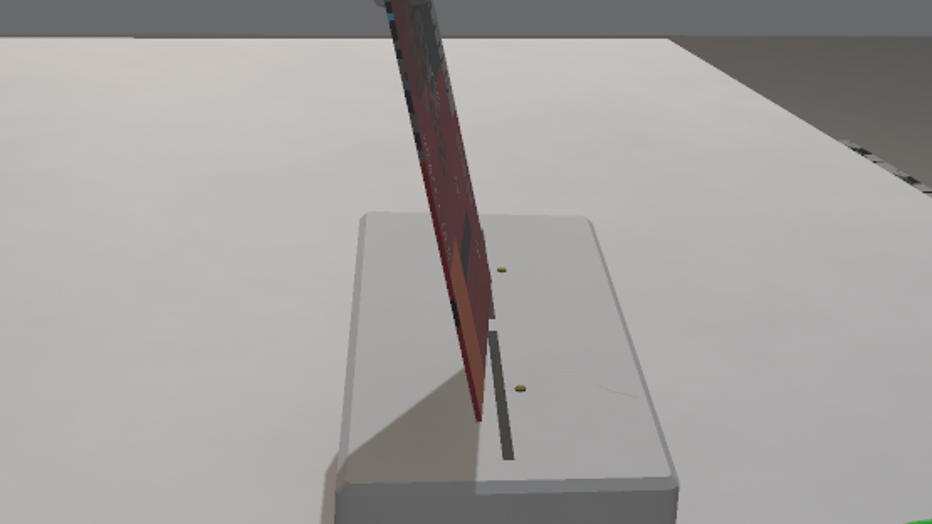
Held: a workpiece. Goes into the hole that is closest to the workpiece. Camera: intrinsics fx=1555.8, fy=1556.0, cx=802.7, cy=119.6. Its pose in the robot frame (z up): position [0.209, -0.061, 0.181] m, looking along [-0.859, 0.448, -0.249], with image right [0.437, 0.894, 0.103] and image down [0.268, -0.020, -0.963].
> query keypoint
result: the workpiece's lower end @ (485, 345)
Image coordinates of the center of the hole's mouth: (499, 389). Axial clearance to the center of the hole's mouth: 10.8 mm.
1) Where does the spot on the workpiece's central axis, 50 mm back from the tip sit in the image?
(429, 83)
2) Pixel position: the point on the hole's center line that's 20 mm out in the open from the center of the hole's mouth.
(505, 288)
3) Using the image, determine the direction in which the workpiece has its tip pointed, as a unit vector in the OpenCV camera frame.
[0.12, 0.93, 0.35]
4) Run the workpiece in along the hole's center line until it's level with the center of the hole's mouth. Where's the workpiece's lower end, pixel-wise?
(481, 401)
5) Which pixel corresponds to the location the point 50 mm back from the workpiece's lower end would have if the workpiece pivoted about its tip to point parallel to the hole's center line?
(500, 75)
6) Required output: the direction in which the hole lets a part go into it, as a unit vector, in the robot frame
[0.00, 0.00, -1.00]
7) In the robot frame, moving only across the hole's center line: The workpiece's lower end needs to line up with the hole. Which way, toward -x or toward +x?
-x
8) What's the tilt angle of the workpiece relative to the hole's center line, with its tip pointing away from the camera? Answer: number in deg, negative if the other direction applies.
4
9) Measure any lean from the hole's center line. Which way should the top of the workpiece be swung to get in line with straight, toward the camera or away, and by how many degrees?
Away from the camera, 4°
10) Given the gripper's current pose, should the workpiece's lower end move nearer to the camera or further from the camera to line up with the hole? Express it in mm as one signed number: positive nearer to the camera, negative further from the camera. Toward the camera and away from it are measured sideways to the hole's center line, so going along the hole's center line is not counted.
-5.0
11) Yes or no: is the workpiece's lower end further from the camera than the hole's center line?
No
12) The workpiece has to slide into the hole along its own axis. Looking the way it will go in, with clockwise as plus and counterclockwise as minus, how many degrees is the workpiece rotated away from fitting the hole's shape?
+5°
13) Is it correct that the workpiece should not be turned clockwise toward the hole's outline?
Yes
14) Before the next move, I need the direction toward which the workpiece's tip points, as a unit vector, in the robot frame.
[0.00, 0.24, -0.97]
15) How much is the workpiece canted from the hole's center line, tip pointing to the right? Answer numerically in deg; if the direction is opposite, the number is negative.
13
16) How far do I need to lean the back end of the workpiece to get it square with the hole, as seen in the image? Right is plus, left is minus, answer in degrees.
13°
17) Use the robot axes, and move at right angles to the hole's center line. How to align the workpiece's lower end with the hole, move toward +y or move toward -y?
+y
